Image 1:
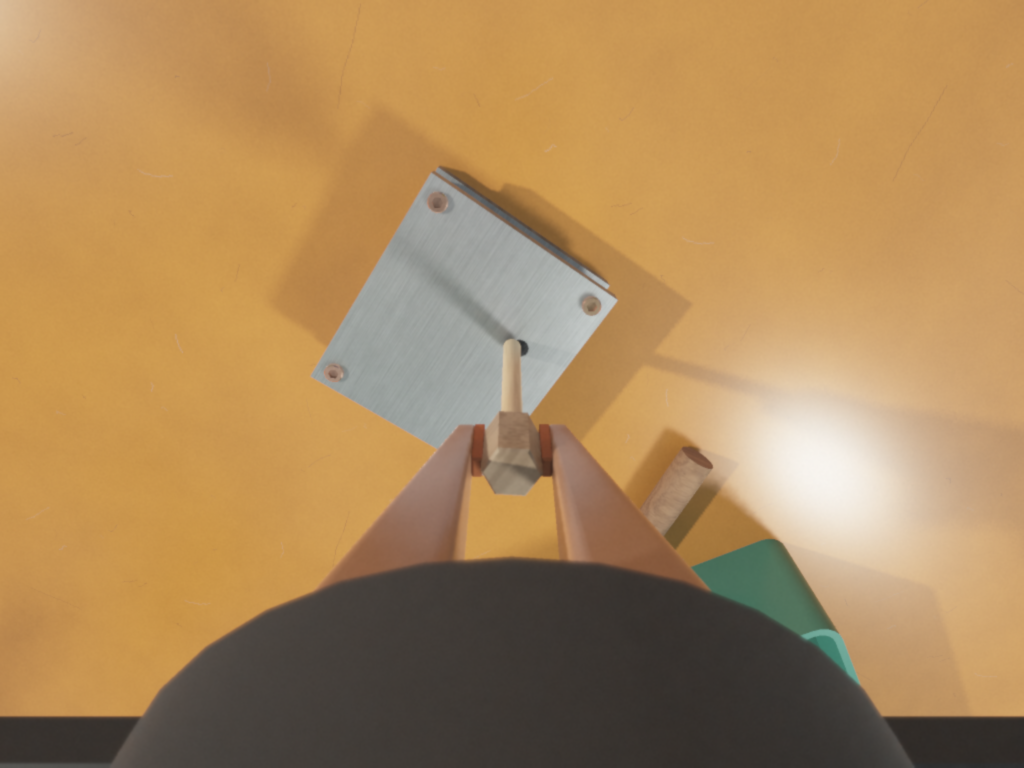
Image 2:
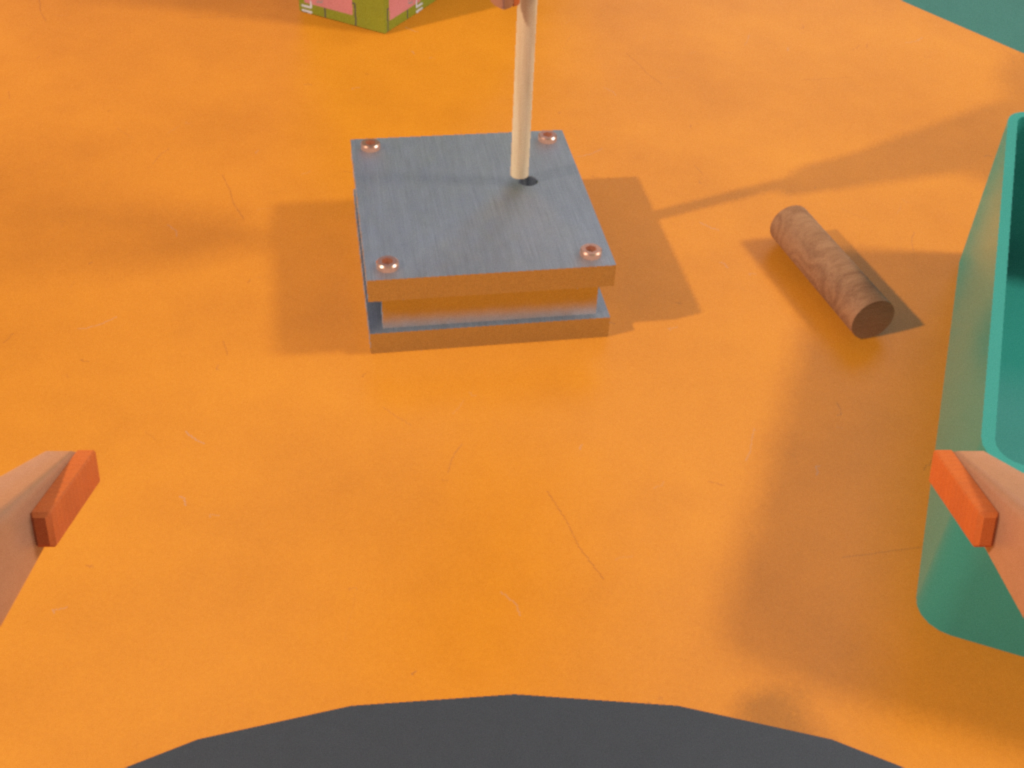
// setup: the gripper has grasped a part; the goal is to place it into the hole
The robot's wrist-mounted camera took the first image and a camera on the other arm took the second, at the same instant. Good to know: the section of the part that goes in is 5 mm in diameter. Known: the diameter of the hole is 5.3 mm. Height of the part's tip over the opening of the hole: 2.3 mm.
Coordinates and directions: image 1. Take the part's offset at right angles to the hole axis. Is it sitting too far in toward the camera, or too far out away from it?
Too far in toward the camera
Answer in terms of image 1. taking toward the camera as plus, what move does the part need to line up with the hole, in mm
-1.4 mm
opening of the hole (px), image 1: (519, 348)
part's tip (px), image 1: (511, 346)
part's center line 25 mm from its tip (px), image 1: (511, 380)
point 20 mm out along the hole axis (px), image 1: (520, 374)
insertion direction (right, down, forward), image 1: [0.00, -0.40, 0.92]
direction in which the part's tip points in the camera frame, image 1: [0.00, -0.40, 0.92]
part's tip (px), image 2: (519, 174)
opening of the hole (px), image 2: (528, 180)
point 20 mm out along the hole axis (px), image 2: (531, 116)
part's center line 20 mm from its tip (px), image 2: (522, 109)
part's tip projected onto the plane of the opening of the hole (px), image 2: (519, 181)
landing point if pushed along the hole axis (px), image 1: (511, 344)
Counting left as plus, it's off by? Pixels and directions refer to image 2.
2.5 mm
